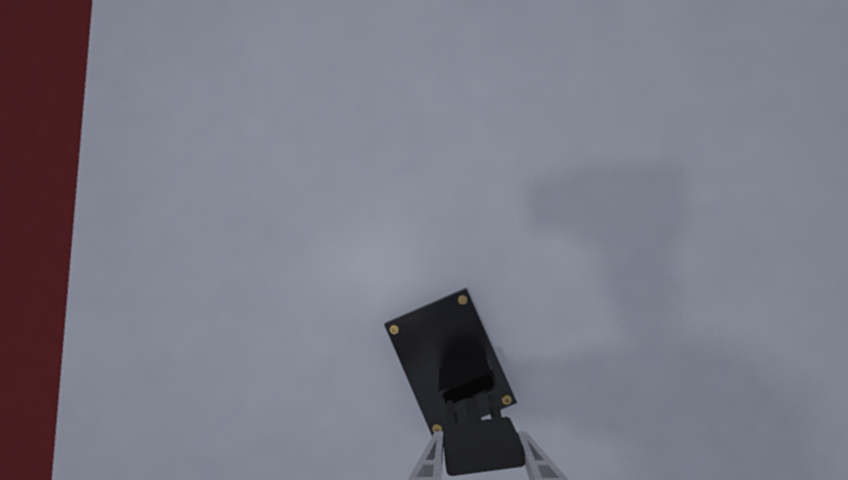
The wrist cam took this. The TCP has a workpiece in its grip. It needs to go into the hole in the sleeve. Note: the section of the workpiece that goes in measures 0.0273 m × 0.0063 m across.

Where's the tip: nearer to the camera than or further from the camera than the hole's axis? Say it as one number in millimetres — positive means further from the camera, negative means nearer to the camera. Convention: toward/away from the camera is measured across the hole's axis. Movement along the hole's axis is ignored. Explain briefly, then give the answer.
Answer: Tip at (470, 403), hole at (468, 389)
Gap along the axis ≈ 1.6 mm
Pushed straight in, it lands at (470, 402)
Its miss has a component of 12.5 px further from the camera
Scale that way ≈ 1.88 px/mm
Offset = 12.5 / 1.88 = 6.6 mm
Answer: 6.6
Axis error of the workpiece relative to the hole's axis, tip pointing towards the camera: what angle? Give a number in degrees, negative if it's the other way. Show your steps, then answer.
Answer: Tip at (470, 403)
30 mm back along its center line: (479, 436)
If it were straight, that would be at (476, 437)
The difference has a component of 0.9 px nearer to the camera
At about 2.31 px/mm, that's 0.9 / 2.31 = 0.4 mm
Its tail end leans asin(0.4 / 30) = 1° that way, so its tip points further from the camera
Answer: -1
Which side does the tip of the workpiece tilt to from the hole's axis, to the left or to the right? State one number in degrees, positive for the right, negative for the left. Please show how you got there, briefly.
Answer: Tip at (470, 403)
30 mm back along its center line: (479, 436)
If it were straight, that would be at (476, 437)
The difference has a component of 3.0 px to the right
At about 2.28 px/mm, that's 3.0 / 2.28 = 1.3 mm
Its tail end leans asin(1.3 / 30) = 2° that way, so its tip points to the left
Answer: -2
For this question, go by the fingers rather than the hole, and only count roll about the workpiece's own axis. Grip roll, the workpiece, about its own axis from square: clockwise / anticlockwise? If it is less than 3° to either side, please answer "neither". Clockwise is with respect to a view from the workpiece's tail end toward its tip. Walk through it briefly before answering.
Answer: Across its tip, its midline runs from (447, 406) to (493, 400)
Square in the fingers, that would run from (447, 404) to (493, 402)
So it's rolled about 5° anticlockwise
Answer: anticlockwise
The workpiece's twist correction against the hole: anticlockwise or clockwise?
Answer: The twist correction is anticlockwise.
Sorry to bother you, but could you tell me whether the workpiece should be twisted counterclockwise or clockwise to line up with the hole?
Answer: Counterclockwise
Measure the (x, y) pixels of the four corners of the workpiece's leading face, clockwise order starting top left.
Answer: (447, 400), (492, 394), (494, 406), (448, 412)
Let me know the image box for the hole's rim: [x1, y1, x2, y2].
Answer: [441, 373, 495, 406]
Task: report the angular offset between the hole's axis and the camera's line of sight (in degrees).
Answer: 24°
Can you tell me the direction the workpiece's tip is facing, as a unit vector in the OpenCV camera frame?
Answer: [0.01, 0.04, 1.00]
